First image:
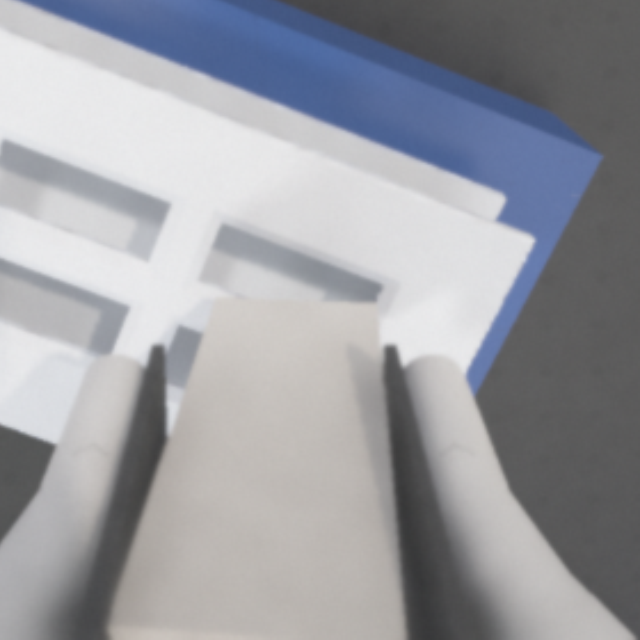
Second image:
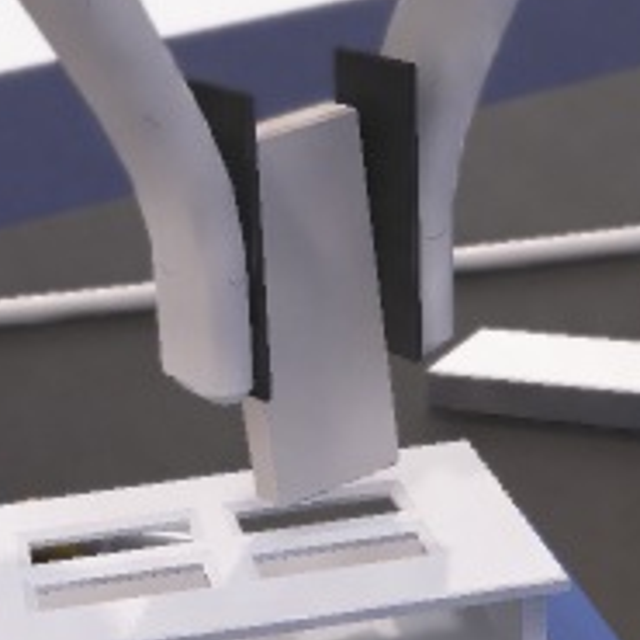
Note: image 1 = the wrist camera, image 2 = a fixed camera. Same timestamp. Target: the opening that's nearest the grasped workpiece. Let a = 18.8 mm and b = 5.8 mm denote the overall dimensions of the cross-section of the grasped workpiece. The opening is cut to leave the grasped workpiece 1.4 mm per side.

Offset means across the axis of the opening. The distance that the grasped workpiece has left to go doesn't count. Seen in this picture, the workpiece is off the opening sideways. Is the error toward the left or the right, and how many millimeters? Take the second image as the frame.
Toward the right, 1.8 mm

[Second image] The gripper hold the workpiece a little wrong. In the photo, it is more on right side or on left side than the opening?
Right side

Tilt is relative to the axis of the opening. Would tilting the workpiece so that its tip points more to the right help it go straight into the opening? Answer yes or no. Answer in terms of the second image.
no

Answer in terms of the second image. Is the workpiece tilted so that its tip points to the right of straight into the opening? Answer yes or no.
yes

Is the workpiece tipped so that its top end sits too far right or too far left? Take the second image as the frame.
left

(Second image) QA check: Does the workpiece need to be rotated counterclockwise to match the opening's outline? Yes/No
No

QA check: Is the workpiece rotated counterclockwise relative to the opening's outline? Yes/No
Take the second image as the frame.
Yes

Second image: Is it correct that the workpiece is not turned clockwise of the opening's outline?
Yes

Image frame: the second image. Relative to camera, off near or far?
Near

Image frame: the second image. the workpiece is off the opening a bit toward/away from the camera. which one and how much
toward, 1.6 mm
